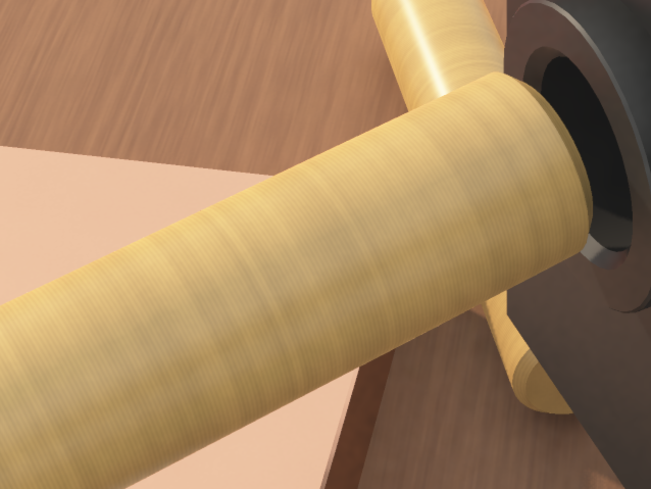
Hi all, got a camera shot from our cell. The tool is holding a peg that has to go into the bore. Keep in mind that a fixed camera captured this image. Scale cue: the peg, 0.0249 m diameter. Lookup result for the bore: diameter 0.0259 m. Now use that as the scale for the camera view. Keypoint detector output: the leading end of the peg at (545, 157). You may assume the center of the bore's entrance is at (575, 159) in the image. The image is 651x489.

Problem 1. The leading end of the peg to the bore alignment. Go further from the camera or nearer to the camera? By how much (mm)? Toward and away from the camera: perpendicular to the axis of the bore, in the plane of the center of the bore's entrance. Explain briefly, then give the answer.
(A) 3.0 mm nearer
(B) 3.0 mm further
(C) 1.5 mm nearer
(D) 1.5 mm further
Tip at (545, 157), bore at (575, 159)
Gap along the axis ≈ 4.2 mm
Pushed straight in, it lands at (575, 147)
Its miss has a component of 4.5 px nearer to the camera
Scale that way ≈ 2.91 px/mm
Offset = 4.5 / 2.91 = 1.5 mm
Answer: D
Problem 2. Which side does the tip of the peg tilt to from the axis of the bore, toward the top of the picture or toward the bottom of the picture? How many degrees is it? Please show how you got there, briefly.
Tip at (545, 157)
50 mm back along its center line: (185, 336)
If it were straight, that would be at (163, 287)
The difference has a component of 53.7 px toward the bottom of the picture
At about 8.62 px/mm, that's 53.7 / 8.62 = 6.2 mm
Its back end leans asin(6.2 / 50) = 7° that way, so its tip points toward the top of the picture
Answer: up, 7°
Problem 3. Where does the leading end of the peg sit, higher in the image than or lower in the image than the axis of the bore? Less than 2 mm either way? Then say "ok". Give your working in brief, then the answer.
Tip at (545, 157), bore at (575, 159)
Gap along the axis ≈ 4.2 mm
Pushed straight in, it lands at (575, 147)
Its miss has a component of 11.3 px toward the top of the picture
Scale that way ≈ 7.95 px/mm
Offset = 11.3 / 7.95 = 1.4 mm
Answer: ok
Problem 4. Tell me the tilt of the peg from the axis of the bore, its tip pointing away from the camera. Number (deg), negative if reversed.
1
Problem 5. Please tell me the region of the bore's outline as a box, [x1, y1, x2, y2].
[528, 60, 625, 256]
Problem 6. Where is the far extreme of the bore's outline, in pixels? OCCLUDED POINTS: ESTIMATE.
(541, 170)
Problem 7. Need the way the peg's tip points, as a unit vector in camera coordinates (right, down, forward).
[0.84, -0.43, 0.32]
